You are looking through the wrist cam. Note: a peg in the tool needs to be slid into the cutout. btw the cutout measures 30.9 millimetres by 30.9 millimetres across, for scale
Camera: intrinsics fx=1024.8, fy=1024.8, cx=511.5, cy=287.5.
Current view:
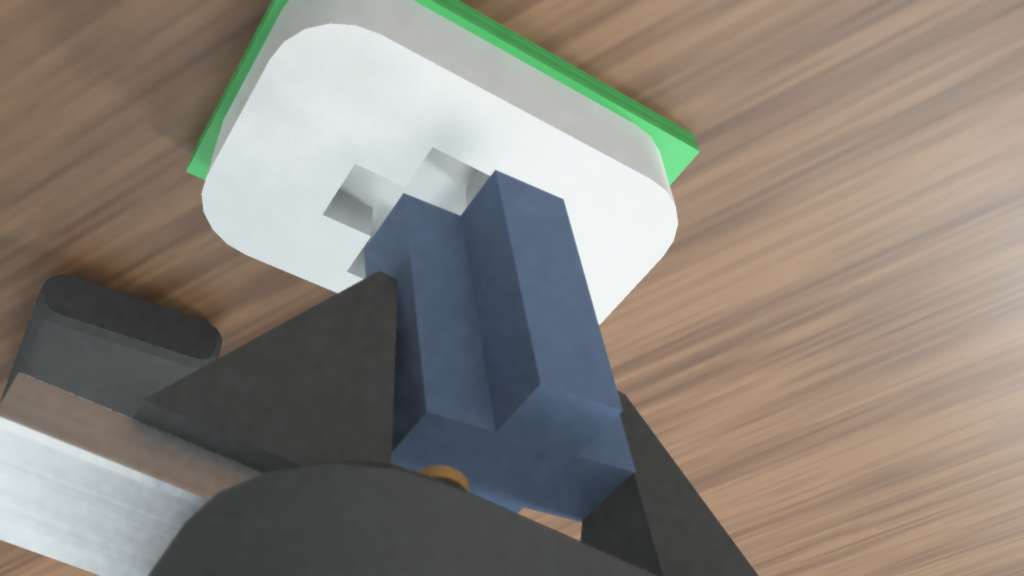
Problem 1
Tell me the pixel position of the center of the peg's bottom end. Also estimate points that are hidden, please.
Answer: (473, 256)

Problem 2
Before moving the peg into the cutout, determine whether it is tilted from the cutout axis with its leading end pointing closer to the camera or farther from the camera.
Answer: closer

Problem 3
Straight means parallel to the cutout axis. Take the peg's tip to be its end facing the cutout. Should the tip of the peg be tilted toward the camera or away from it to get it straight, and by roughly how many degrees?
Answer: Away from the camera, 3°

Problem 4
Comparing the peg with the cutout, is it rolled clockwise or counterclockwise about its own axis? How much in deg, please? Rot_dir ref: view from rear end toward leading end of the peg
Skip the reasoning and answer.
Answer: 0°

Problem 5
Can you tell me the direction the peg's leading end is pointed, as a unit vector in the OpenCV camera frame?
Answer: [-0.14, -0.69, 0.71]

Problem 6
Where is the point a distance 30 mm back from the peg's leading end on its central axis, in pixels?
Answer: (500, 412)

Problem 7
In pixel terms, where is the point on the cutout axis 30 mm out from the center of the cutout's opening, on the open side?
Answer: (415, 346)

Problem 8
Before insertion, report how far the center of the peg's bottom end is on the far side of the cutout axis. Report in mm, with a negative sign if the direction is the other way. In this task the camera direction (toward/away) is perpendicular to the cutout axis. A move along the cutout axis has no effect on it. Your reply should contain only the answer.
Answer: -12.5

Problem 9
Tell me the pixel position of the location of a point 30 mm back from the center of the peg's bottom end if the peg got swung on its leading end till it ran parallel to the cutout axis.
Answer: (480, 405)

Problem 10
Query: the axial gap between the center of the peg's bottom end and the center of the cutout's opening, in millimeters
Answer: 23.6 mm

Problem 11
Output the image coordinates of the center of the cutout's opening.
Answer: (418, 226)

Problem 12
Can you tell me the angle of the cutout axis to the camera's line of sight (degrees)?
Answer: 38°

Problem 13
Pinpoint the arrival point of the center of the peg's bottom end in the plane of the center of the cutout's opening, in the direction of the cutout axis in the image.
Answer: (470, 167)

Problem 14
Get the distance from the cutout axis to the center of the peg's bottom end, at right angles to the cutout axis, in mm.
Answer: 15.3 mm

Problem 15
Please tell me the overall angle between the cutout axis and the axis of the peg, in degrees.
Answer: 6°
